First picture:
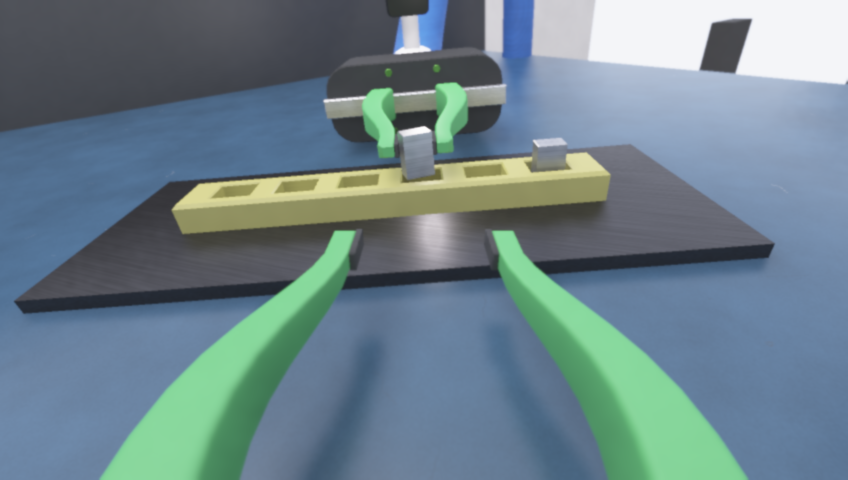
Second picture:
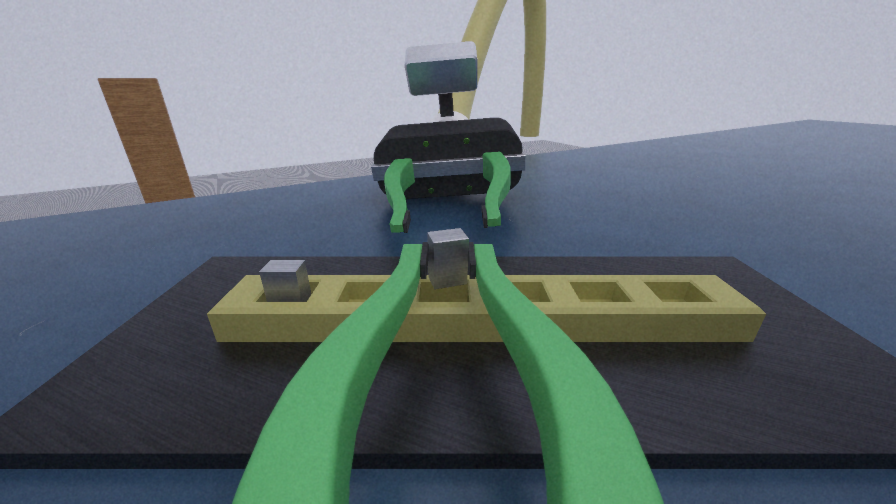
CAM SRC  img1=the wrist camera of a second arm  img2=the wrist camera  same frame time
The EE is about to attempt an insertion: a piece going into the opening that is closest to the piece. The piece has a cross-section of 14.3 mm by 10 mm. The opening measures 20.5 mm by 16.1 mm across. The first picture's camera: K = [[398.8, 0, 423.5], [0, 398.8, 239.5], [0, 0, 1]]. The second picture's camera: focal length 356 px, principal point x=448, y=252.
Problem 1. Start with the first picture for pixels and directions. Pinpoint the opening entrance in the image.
x=421, y=174

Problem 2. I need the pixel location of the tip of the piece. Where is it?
x=418, y=174

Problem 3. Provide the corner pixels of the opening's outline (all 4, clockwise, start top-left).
x=402, y=170, x=440, y=167, x=442, y=179, x=401, y=182

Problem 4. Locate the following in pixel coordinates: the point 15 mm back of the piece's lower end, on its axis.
x=415, y=145

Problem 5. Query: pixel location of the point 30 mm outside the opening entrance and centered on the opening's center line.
x=416, y=116

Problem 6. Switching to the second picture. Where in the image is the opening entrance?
x=444, y=290

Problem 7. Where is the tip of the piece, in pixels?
x=447, y=281

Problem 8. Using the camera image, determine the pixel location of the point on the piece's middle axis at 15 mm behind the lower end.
x=447, y=250

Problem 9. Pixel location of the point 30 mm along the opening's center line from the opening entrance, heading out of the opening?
x=443, y=223

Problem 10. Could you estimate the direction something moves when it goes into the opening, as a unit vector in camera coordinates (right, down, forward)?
[0.00, 0.90, 0.44]

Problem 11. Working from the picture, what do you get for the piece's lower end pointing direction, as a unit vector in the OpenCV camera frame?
[-0.01, 0.88, 0.48]

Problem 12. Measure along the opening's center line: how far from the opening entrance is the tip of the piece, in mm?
2.0 mm

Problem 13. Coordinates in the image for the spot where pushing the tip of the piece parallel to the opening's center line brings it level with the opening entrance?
x=447, y=284

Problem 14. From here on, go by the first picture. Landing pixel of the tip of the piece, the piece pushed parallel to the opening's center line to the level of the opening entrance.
x=418, y=178

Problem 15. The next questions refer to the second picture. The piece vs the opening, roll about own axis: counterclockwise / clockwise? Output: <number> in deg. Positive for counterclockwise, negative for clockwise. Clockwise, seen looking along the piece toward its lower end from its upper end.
16.9

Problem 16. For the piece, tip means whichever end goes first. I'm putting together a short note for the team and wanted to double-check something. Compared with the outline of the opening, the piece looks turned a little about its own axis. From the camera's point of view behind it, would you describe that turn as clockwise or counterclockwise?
Counterclockwise

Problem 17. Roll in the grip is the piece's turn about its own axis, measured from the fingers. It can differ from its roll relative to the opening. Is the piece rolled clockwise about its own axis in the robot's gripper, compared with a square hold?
no

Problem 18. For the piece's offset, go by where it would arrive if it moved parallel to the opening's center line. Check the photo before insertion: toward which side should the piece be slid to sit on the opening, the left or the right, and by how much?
The left, 1.5 mm

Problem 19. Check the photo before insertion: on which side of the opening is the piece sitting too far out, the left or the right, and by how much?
The right, 1.5 mm

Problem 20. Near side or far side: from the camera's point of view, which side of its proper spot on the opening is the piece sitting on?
Far side

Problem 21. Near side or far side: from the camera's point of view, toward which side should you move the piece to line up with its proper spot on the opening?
Near side

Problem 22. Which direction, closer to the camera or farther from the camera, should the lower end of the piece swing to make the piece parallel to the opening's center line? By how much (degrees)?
2.6° closer
